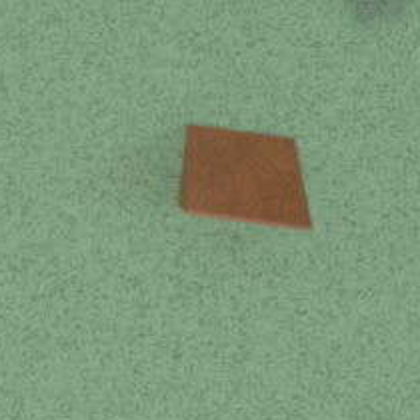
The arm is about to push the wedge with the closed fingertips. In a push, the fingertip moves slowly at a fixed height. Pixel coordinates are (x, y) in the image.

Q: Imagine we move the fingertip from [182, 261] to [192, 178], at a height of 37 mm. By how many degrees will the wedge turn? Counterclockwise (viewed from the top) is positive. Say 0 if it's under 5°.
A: -39
